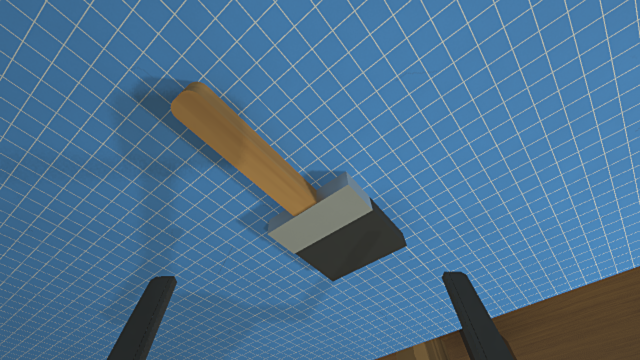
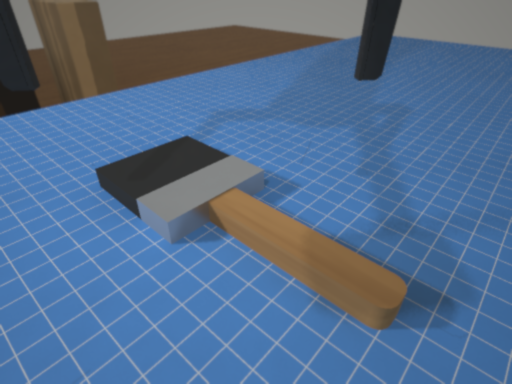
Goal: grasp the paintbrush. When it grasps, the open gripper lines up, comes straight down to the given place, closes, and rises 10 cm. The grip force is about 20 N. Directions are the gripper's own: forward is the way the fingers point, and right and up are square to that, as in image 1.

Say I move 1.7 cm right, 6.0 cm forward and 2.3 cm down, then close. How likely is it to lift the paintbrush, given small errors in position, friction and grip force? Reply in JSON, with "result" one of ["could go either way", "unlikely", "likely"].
{"result": "could go either way"}

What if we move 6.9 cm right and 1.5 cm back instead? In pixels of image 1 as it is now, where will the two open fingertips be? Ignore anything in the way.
(347, 311) and (631, 305)

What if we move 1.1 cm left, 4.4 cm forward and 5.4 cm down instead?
(207, 268) and (379, 265)

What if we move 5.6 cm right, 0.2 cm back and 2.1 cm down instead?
(312, 307) and (549, 303)

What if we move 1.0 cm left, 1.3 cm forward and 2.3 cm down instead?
(179, 283) and (401, 279)

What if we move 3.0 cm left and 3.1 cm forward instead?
(136, 224) and (360, 222)

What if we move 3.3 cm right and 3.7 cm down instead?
(266, 322) and (488, 317)

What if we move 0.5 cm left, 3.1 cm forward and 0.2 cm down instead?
(190, 225) and (410, 223)

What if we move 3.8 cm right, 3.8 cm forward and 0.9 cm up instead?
(276, 199) and (493, 198)
